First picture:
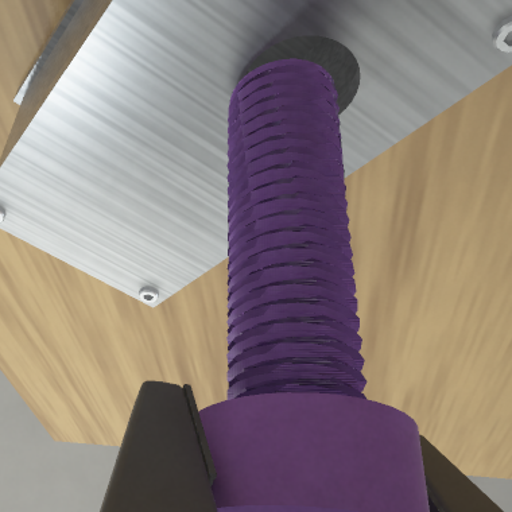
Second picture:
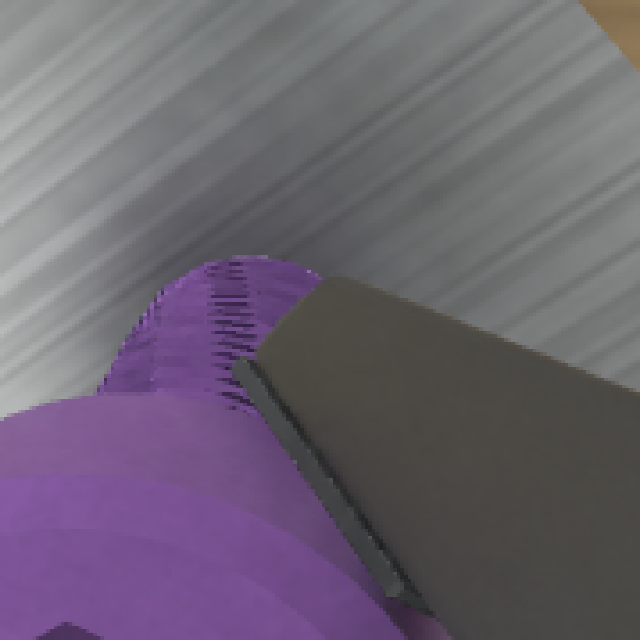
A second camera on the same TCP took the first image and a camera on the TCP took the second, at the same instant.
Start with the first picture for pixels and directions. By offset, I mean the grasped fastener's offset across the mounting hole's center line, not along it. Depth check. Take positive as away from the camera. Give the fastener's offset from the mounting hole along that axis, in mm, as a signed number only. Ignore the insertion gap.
+1.5

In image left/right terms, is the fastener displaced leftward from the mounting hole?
Yes

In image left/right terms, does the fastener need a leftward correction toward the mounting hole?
No

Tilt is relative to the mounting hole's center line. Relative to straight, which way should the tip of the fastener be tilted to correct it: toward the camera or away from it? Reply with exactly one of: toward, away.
away

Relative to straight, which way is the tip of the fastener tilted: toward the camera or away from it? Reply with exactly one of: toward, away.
toward

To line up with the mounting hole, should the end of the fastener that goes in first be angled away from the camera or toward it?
away

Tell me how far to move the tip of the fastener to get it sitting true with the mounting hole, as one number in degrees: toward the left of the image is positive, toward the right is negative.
-4°
